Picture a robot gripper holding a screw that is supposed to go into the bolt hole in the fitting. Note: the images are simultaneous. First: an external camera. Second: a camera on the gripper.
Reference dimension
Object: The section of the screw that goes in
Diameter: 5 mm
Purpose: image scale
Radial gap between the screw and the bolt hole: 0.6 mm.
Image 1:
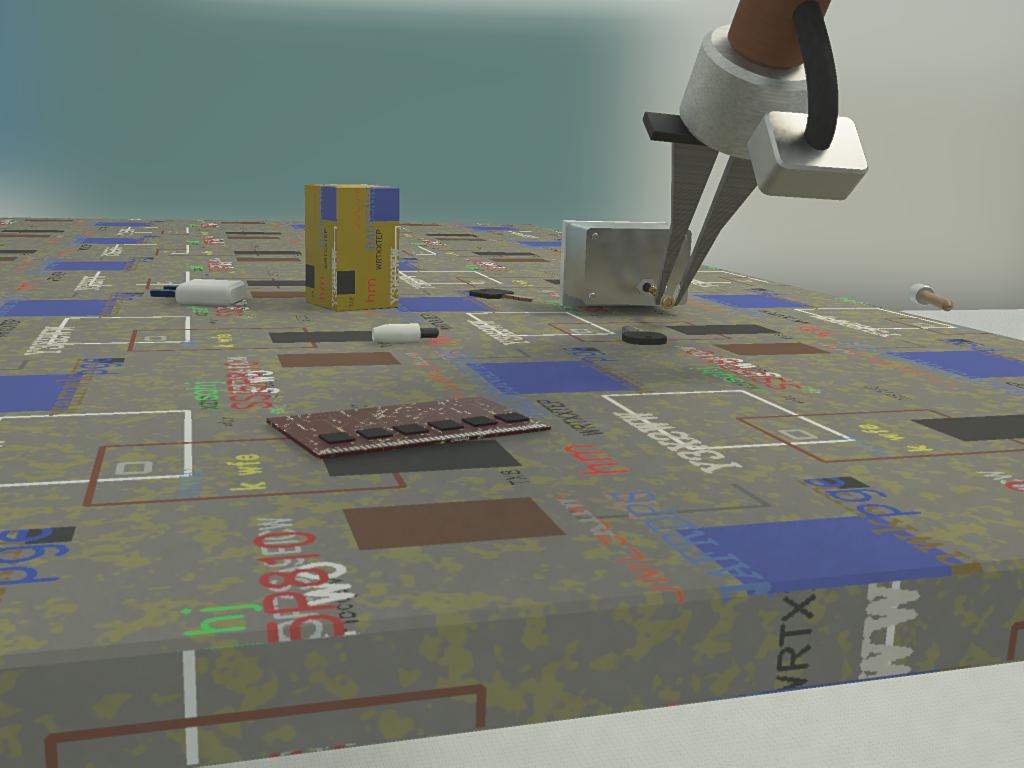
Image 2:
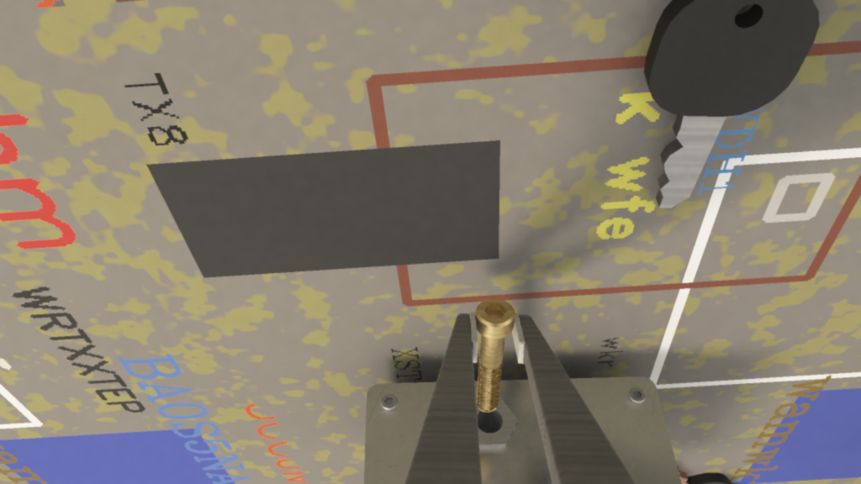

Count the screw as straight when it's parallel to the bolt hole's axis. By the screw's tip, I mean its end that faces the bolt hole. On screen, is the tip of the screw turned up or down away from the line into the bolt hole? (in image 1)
up
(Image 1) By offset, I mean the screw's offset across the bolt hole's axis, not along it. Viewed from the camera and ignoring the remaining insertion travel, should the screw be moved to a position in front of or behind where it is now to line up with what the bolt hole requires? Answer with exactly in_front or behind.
in_front
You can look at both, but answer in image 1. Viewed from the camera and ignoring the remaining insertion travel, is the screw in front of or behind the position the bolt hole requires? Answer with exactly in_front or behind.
behind
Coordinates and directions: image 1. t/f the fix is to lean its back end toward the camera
true
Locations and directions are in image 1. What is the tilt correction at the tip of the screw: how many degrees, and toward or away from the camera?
2.7° away from the camera
